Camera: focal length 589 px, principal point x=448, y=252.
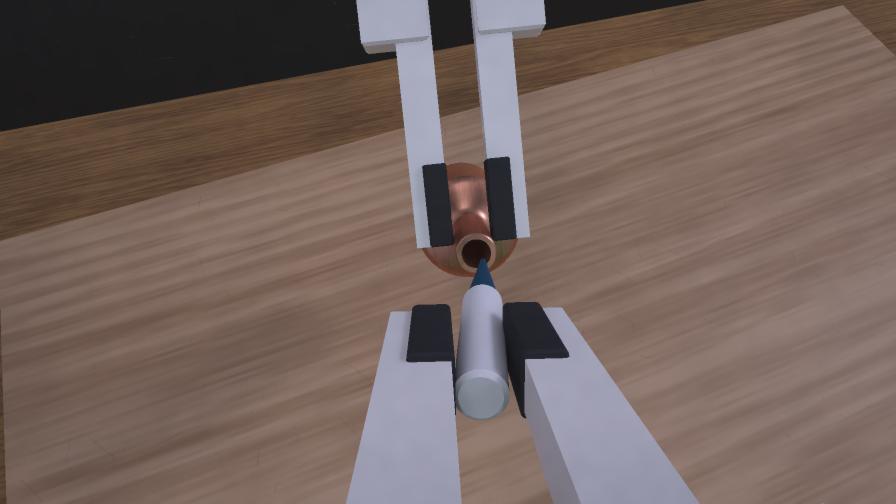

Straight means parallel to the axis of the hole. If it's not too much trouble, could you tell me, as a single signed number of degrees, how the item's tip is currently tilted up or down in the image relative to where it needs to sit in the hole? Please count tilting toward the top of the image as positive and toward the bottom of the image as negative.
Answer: +2°

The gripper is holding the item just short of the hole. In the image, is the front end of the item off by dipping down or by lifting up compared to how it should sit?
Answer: up

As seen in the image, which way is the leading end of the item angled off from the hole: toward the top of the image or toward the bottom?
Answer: top

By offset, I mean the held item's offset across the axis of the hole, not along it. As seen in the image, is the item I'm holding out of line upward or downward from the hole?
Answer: downward

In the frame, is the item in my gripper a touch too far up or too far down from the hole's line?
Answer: down

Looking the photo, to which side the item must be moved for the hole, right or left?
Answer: Left

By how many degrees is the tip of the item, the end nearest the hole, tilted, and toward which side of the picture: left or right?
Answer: 5° to the right
